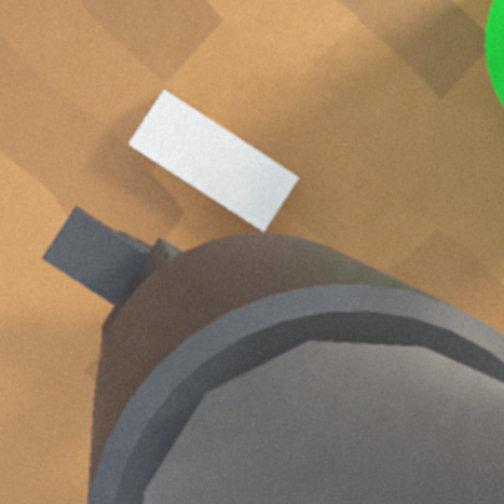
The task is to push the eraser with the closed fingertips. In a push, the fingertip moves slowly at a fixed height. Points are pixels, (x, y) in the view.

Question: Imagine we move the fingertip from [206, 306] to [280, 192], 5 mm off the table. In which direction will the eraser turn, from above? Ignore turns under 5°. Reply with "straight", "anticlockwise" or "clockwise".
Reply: anticlockwise
